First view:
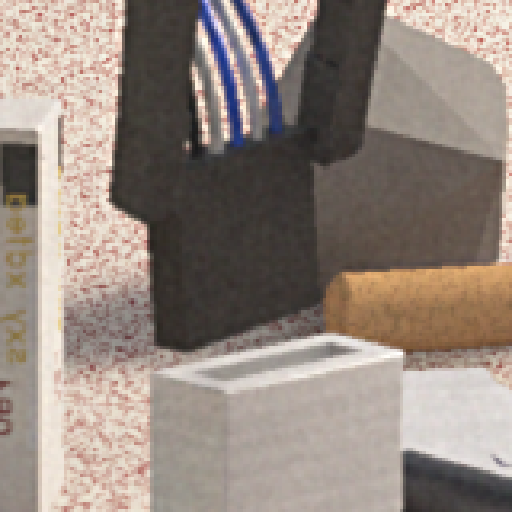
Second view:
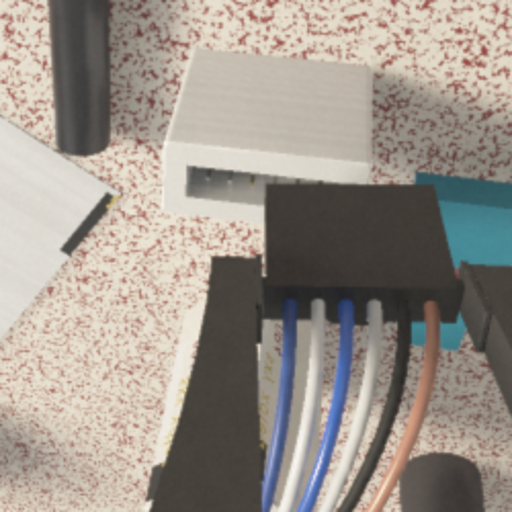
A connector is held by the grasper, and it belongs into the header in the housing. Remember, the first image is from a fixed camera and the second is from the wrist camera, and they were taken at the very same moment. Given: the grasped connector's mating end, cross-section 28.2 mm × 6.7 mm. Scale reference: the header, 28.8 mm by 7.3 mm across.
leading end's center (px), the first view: (238, 326)
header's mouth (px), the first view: (278, 361)
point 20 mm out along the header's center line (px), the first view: (280, 229)
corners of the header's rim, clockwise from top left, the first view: (190, 372), (330, 342), (364, 350), (224, 381)
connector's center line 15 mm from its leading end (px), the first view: (232, 226)
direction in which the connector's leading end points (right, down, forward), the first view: [0.08, 0.95, 0.31]
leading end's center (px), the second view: (347, 198)
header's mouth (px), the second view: (262, 190)
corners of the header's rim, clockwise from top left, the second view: (186, 165), (343, 183), (337, 214), (185, 197)
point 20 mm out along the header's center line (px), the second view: (252, 259)
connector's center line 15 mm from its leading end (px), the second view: (353, 255)
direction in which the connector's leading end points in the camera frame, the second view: [0.08, -0.69, 0.72]
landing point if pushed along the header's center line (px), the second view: (347, 169)
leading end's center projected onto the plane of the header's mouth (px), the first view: (237, 385)
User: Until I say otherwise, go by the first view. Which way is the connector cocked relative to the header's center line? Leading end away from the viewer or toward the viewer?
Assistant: away
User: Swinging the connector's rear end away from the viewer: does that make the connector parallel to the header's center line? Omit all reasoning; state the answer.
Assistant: yes
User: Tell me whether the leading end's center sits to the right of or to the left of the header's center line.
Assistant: left
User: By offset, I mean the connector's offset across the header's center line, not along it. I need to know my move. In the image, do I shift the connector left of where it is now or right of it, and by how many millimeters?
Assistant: Right of it, 6 mm
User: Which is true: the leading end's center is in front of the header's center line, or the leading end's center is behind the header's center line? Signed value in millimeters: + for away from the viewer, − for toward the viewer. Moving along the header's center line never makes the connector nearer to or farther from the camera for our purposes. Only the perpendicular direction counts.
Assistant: -15
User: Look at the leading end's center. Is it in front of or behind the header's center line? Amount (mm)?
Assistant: 15 mm in front
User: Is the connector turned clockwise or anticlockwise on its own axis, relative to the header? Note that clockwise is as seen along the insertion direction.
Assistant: anticlockwise
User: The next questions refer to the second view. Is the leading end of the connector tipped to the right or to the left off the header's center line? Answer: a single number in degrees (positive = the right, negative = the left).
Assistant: -5
